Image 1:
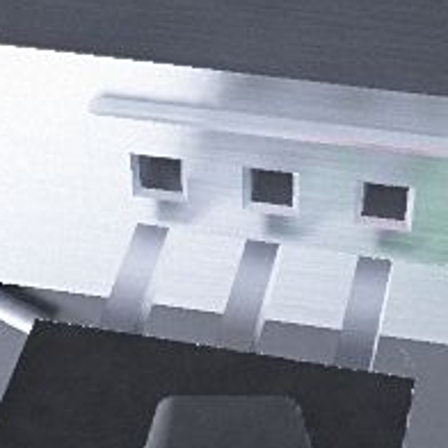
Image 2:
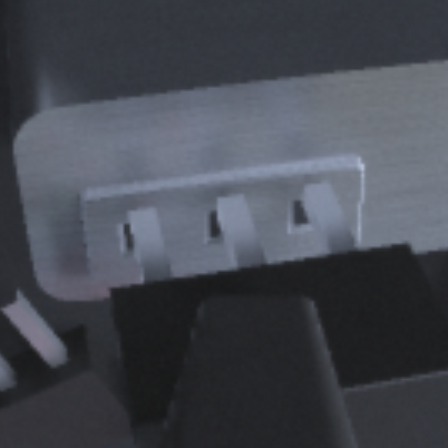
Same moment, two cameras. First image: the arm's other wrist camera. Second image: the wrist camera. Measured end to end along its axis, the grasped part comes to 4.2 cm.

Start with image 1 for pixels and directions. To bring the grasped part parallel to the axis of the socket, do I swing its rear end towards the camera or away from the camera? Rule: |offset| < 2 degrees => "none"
none
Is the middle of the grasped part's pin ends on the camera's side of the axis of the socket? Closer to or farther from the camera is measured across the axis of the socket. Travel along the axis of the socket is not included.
No
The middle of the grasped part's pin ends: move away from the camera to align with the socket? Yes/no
No
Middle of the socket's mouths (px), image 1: (270, 192)
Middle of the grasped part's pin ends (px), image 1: (263, 253)
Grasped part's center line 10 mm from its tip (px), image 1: (243, 320)
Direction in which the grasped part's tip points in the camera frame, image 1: [0.22, -0.74, 0.63]
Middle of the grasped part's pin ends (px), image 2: (230, 206)
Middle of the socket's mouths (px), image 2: (226, 226)
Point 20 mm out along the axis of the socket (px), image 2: (254, 325)
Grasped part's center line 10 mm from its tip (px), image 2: (245, 253)
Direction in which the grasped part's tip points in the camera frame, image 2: [-0.22, -0.65, 0.73]
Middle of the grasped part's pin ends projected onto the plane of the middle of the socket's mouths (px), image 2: (226, 192)
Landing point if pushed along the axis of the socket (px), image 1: (268, 234)
